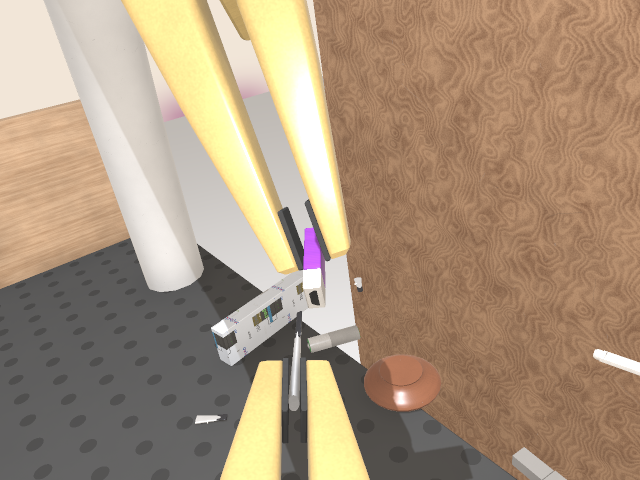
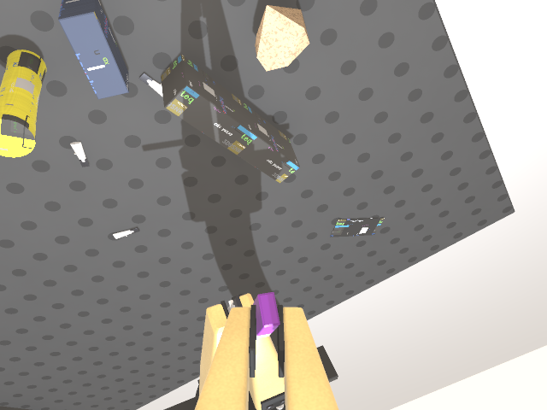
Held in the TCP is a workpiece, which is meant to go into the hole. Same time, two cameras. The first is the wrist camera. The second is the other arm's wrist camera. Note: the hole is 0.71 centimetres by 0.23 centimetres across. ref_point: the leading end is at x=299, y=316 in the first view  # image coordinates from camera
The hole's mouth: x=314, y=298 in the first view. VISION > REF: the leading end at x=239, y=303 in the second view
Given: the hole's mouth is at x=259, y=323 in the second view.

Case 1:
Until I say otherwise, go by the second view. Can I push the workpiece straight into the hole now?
Not yet. Turn the workpiece 10° counterclockwise, as seen from its rear end. Shift the workpiece 7.0 mm right and 6.6 mm down in the image. Then slide it straight in.
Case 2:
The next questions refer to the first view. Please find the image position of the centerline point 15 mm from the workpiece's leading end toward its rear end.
x=296, y=362
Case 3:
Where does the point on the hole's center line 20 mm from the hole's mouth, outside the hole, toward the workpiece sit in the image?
x=313, y=361
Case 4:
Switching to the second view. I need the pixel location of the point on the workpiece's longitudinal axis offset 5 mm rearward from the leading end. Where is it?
x=237, y=306
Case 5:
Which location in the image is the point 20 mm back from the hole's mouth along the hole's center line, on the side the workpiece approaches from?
x=252, y=332
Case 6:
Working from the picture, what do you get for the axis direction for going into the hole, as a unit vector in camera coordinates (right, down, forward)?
[0.14, -0.41, -0.90]
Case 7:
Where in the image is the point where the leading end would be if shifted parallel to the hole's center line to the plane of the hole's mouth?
x=239, y=303
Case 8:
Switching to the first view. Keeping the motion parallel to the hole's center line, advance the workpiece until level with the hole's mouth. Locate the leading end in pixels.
x=299, y=316
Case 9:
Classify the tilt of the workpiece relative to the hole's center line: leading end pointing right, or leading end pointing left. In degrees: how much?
1° right
